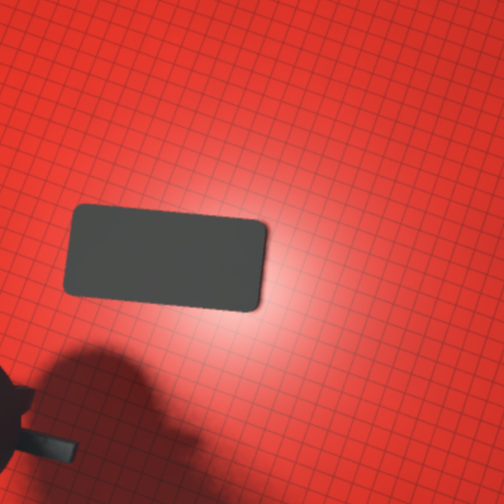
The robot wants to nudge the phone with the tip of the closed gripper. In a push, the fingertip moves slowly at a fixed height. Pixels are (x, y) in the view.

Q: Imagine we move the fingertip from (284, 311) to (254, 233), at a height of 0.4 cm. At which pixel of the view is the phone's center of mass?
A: (166, 257)

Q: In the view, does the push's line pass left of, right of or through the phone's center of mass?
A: Right of it

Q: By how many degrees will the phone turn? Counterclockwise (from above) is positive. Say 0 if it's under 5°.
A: 15
